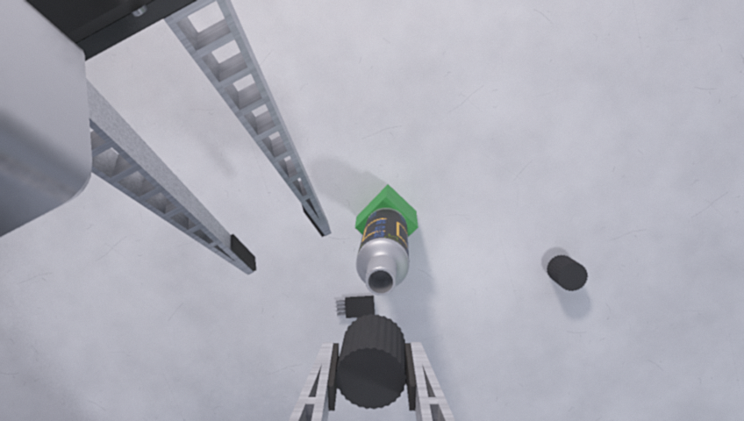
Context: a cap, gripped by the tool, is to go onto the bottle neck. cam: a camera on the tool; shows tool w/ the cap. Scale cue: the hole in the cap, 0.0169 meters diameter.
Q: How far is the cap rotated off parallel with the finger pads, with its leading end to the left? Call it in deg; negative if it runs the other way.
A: -3
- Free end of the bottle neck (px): [380, 281]
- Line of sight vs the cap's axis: 32°
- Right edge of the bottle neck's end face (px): [395, 283]
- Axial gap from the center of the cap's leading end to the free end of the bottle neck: 54 mm
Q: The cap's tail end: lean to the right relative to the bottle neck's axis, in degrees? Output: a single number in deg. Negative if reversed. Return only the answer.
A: 0
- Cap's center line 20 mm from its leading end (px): [370, 376]
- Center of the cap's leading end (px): [374, 342]
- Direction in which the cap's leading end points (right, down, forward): [0.06, -0.26, 0.96]
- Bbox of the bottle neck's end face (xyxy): [365, 267, 395, 295]
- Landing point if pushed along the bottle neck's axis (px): [380, 281]
